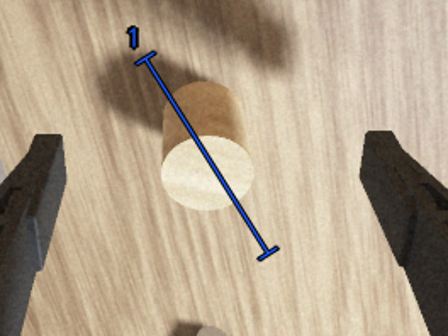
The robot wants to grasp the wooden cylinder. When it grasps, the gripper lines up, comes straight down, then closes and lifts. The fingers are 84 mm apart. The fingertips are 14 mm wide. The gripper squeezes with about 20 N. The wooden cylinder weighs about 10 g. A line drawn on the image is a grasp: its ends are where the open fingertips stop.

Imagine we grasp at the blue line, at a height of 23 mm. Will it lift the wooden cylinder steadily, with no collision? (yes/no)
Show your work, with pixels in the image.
Open fingertips: (145, 58) and (268, 253)
Way in: clear.
The fingers overlap it by 6 mm from their tips.
Width at the pads: 26 mm
Once gripped, the pads press on it head-on.
Weight: about 10 g
Center of mass: (205, 142), 1 mm horizontally from the middle of where it's gripped
The pads can hold that.
Answer: yes
